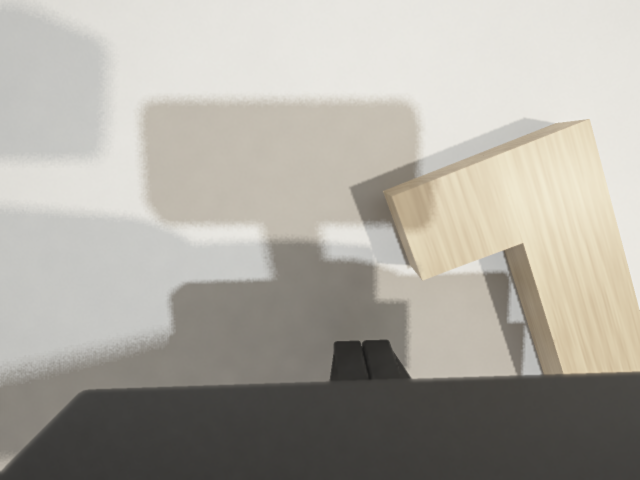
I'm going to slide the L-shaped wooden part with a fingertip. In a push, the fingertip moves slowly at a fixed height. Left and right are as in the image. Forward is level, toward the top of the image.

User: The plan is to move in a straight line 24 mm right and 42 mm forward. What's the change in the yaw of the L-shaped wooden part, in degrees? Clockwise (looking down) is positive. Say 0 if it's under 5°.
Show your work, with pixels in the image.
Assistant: The push goes from (361, 351) to (458, 201).
In the image, it goes mostly up.
The center of mass is at (539, 263). Projected to the push's height, it's at (535, 261).
The push's line passes left of the center of mass.
Pushing up, left of the center of mass, turns it clockwise.
Answer: 27
